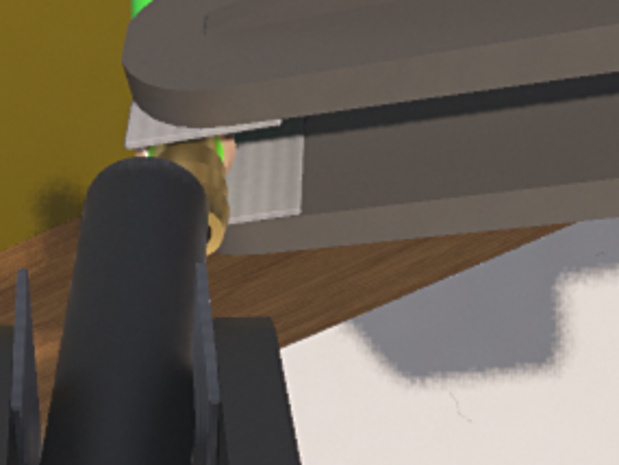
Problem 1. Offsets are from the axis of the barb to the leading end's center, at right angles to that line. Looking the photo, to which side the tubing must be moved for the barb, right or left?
Right

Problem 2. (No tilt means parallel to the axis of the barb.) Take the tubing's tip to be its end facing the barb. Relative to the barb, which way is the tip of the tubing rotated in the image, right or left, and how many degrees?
Right, 5 degrees

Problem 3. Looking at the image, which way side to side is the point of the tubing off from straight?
Right

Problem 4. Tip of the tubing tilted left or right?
Right

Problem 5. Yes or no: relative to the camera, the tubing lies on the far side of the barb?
No

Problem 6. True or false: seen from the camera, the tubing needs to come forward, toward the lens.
False
